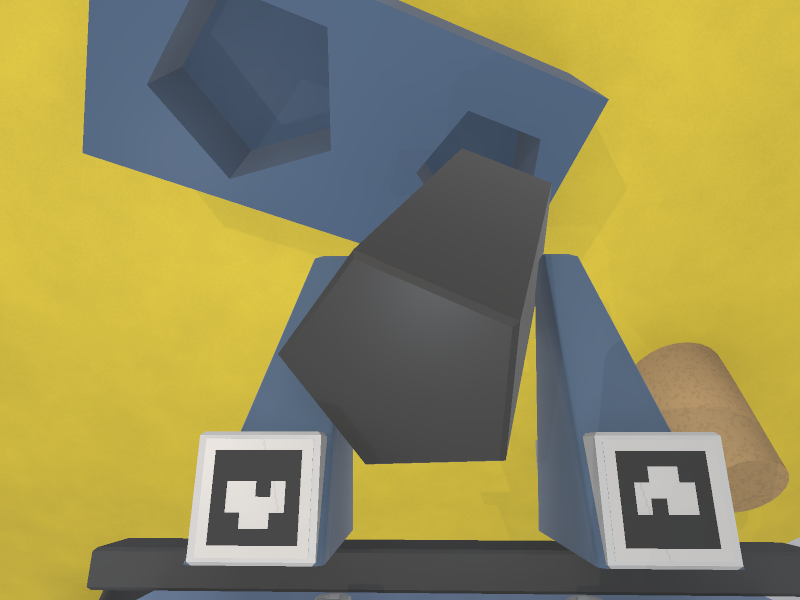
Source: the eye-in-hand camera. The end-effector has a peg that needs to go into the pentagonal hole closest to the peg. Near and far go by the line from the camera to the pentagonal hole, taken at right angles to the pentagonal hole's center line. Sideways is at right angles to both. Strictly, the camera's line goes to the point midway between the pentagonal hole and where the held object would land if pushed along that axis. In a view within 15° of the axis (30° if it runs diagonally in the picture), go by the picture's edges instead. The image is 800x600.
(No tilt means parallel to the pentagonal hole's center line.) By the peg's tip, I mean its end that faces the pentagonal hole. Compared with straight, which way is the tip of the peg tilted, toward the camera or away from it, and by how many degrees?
Away from the camera, 13°
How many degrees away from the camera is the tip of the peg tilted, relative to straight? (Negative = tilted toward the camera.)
13°
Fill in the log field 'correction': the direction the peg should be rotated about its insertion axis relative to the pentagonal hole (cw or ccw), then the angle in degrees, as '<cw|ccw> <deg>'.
cw 4
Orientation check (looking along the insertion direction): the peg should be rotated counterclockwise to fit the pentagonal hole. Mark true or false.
False
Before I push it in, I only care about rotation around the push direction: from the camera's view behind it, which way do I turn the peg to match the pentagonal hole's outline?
Clockwise
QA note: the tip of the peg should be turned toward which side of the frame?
Left
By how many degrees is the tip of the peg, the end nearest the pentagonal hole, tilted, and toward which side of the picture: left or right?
14° to the right
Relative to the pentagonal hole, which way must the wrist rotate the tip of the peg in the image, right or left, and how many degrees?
Left, 14 degrees
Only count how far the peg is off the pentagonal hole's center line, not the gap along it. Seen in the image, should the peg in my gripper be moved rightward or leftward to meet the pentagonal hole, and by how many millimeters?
Rightward, 3.7 mm
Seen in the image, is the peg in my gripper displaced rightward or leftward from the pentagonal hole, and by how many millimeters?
Leftward, 3.7 mm
